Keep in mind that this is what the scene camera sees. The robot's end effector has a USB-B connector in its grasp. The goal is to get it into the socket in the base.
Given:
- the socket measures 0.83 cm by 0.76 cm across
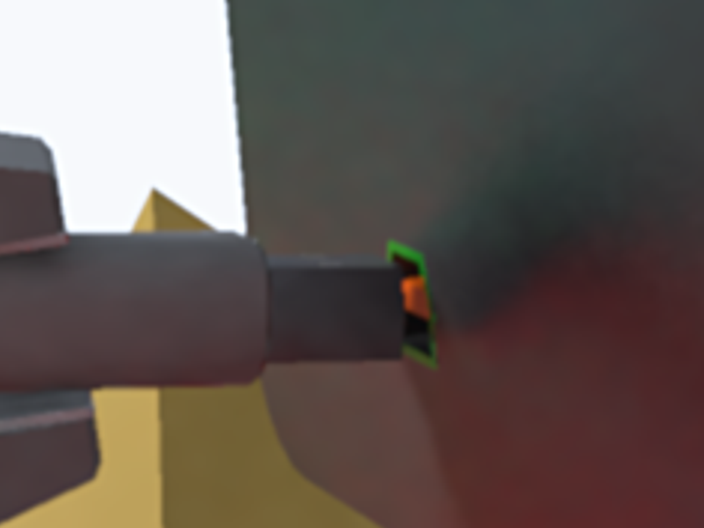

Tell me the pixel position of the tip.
(387, 305)

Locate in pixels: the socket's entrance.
(409, 302)

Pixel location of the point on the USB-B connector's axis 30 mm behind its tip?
(26, 311)

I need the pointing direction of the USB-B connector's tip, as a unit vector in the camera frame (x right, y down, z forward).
[0.94, -0.06, 0.34]

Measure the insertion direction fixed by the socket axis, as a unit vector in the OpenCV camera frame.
[0.94, -0.19, 0.28]

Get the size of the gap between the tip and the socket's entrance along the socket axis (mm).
1.9 mm

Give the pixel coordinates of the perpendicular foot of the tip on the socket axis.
(387, 306)

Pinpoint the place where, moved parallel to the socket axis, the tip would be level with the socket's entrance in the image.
(409, 301)

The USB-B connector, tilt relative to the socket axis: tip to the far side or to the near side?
Far side

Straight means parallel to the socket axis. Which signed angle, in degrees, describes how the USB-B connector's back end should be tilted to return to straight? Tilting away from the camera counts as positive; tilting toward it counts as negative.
+3°

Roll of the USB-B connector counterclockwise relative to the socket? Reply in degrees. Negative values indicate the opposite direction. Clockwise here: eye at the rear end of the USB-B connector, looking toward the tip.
0

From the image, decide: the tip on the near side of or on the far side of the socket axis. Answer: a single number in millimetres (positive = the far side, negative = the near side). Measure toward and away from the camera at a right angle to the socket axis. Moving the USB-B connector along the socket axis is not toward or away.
0.1

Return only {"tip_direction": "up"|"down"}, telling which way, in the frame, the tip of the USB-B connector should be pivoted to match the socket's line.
{"tip_direction": "up"}

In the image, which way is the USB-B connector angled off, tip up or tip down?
Tip down
